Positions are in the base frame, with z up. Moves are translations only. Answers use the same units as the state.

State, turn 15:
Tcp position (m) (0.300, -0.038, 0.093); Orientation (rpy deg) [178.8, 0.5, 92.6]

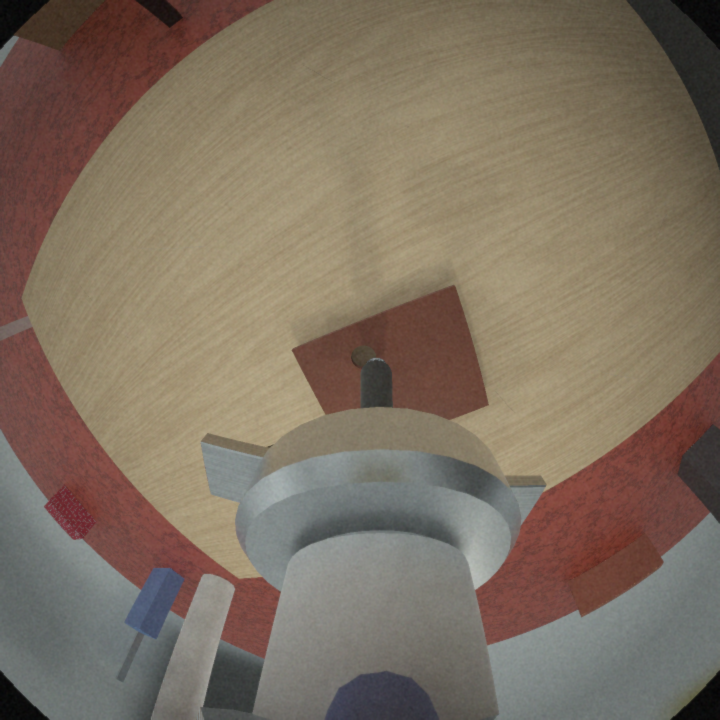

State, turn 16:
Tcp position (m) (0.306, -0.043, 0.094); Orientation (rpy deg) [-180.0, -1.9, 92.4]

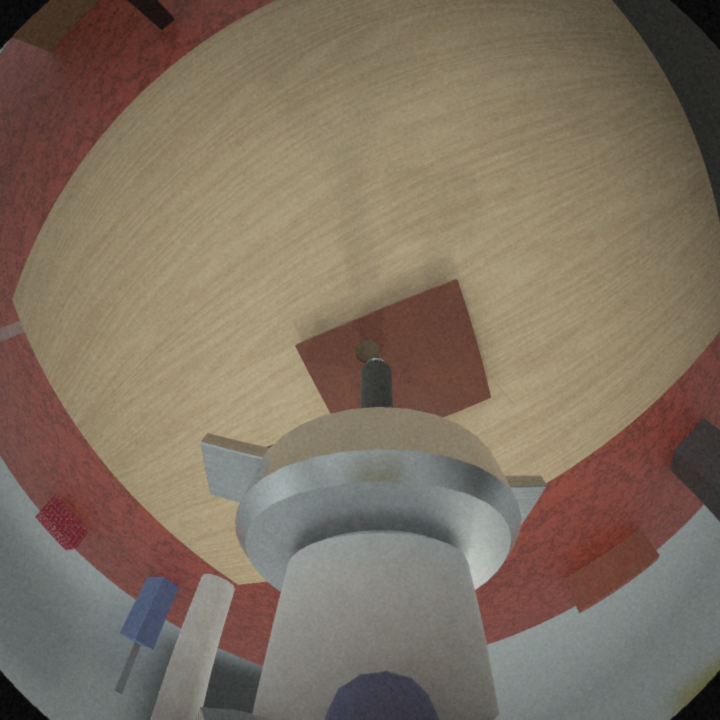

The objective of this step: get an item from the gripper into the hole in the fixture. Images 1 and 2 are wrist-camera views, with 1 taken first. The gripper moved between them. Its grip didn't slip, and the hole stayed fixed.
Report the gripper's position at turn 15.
(0.300, -0.038, 0.093)
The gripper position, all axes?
(0.306, -0.043, 0.094)
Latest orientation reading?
[-180.0, -1.9, 92.4]
